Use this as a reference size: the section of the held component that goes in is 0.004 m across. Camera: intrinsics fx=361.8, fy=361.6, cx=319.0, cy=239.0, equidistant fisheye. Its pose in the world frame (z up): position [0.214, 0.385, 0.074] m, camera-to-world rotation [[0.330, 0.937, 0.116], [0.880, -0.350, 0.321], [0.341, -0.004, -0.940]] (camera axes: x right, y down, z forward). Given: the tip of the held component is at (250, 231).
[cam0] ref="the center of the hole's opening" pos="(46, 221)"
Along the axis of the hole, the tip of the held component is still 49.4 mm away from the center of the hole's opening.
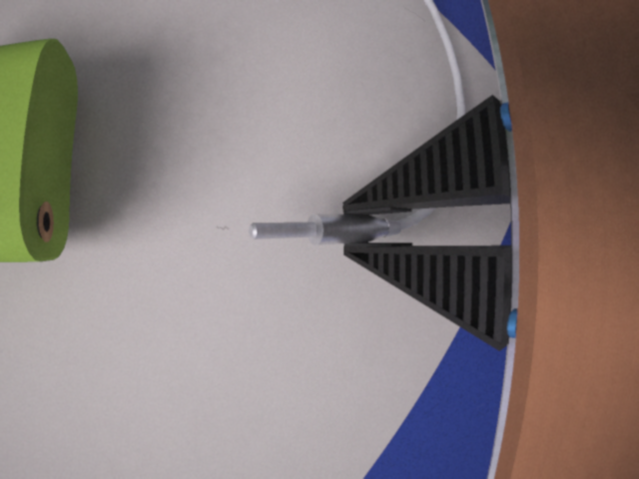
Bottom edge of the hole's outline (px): (46, 232)
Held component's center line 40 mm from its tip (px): (376, 228)
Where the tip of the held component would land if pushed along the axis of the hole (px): (50, 235)
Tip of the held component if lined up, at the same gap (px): (252, 217)
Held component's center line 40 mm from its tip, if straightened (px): (395, 228)
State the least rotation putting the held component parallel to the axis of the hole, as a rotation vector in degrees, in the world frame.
[12, -4, -1]
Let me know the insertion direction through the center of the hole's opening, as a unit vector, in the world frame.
[-0.33, -0.94, 0.00]
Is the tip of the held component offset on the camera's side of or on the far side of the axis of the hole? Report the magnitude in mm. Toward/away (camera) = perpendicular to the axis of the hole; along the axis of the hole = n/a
Far side, 2.7 mm
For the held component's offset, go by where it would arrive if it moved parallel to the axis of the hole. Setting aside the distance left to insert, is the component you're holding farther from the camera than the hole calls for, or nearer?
Farther
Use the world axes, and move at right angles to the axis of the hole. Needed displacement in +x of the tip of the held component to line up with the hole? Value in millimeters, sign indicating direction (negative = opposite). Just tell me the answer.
-3.0
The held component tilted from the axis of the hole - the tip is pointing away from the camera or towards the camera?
Towards
